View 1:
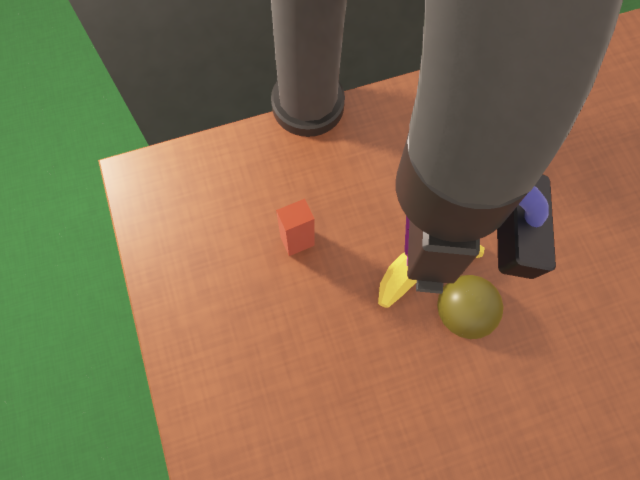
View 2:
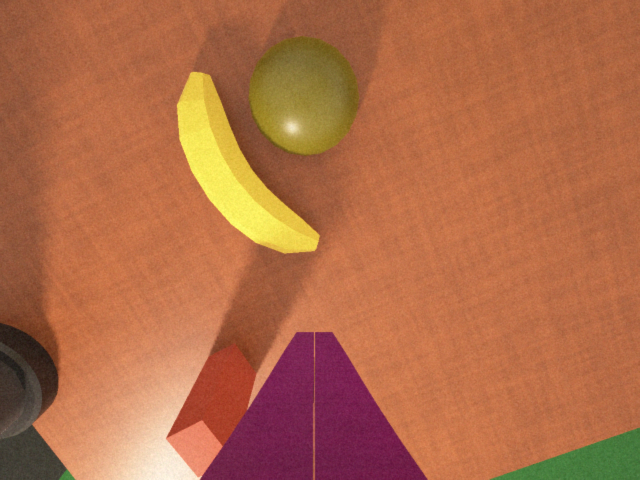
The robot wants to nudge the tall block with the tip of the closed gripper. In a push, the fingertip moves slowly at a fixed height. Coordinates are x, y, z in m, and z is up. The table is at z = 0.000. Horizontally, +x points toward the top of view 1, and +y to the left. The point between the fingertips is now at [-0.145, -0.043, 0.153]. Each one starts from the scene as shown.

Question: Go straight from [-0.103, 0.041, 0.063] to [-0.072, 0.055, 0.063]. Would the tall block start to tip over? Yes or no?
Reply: Yes

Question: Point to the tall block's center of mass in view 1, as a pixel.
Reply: [296, 228]

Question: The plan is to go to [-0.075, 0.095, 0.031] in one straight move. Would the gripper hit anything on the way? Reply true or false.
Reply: true
